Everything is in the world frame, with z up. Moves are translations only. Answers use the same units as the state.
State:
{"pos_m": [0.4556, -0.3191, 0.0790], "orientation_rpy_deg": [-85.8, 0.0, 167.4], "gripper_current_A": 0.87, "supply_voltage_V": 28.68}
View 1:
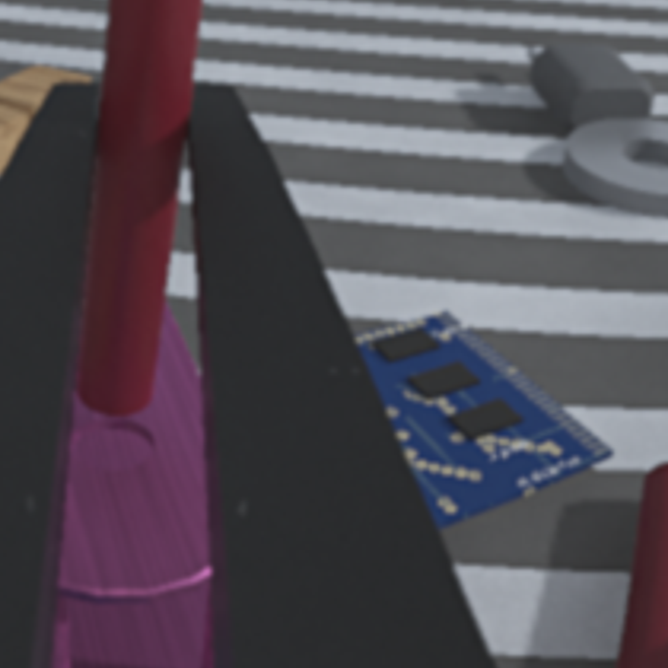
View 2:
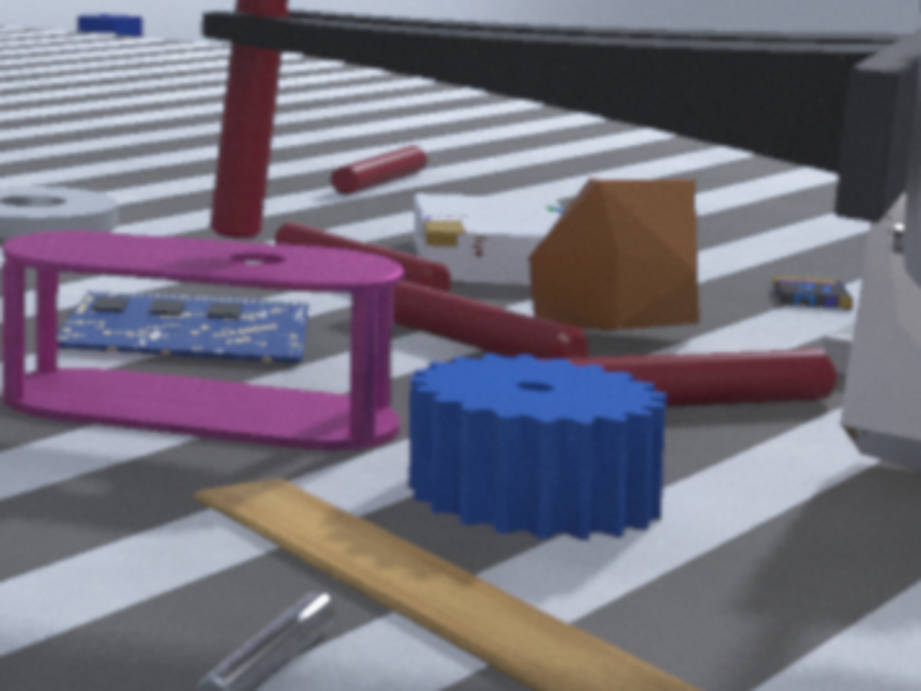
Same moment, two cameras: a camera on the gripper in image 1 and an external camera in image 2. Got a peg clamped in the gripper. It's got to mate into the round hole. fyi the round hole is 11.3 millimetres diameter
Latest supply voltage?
28.68 V
